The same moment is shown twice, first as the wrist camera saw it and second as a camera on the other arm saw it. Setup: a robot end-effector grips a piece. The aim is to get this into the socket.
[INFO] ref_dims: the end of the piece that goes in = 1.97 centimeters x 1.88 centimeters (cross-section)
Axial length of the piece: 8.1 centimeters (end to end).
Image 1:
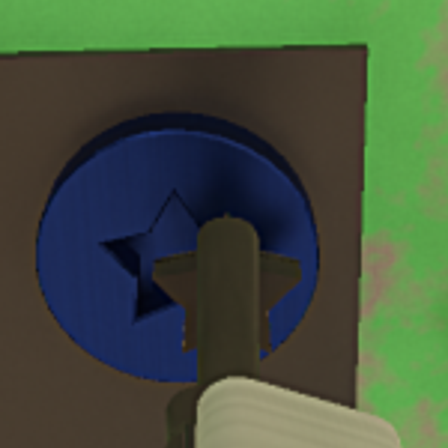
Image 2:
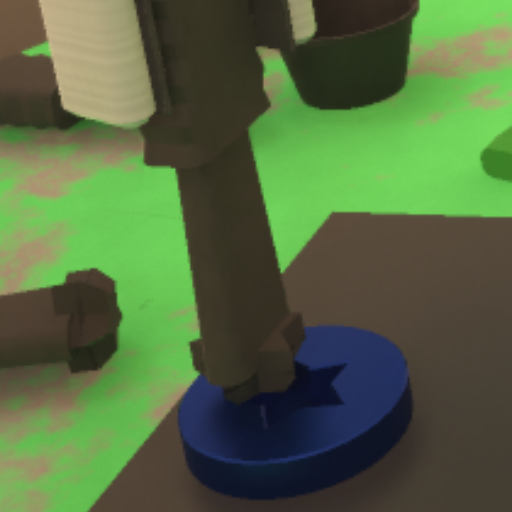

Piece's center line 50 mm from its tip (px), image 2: (208, 127)

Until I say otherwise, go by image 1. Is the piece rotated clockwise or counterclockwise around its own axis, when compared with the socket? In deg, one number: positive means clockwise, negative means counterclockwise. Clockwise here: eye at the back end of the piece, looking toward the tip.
1.5
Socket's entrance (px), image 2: (294, 388)
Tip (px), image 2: (256, 381)
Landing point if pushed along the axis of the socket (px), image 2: (257, 386)
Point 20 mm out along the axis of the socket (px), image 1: (171, 338)
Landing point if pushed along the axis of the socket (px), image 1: (227, 263)
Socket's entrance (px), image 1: (177, 264)
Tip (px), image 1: (227, 267)

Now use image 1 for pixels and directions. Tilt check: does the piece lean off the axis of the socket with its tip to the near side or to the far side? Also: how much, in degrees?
0.0 deg
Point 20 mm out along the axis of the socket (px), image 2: (276, 290)
